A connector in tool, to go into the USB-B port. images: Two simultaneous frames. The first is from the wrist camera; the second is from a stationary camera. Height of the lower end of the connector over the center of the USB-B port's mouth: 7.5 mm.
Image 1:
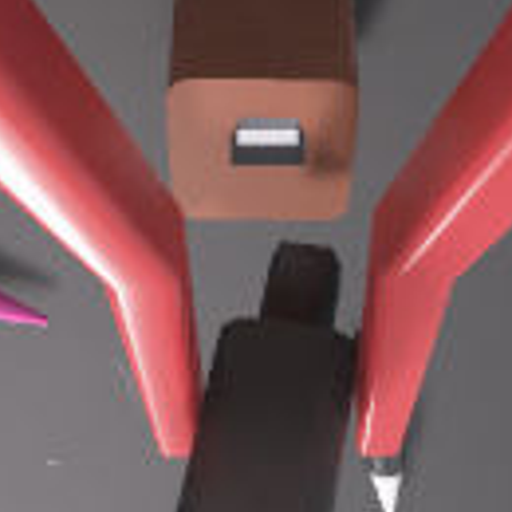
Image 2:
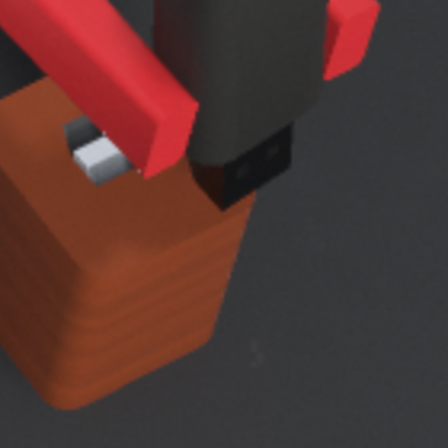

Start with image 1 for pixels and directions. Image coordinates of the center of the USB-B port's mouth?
(268, 141)
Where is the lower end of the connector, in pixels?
(306, 263)
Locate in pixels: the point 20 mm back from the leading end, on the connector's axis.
(276, 412)
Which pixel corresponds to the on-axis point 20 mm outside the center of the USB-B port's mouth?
(268, 288)
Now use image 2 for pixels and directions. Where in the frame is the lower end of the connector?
(232, 164)
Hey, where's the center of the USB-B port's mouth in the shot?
(109, 141)
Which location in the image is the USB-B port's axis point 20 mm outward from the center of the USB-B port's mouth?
(142, 16)
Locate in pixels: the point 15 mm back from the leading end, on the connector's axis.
(236, 82)
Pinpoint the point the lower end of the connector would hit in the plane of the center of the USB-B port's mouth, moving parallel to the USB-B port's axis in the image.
(218, 209)
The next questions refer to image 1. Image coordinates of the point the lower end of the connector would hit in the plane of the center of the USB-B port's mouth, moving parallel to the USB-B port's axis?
(305, 212)
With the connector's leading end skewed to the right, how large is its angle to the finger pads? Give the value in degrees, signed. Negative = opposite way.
10
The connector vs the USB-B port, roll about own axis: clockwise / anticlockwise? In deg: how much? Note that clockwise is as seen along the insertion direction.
Anticlockwise, 2°
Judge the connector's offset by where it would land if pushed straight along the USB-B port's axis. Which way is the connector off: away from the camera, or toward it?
away
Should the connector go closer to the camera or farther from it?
Closer
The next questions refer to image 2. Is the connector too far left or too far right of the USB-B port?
right
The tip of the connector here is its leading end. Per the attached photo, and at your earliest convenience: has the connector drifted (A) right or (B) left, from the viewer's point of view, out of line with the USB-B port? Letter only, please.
A
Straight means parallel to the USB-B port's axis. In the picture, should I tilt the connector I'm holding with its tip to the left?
Yes
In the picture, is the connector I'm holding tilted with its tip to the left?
No
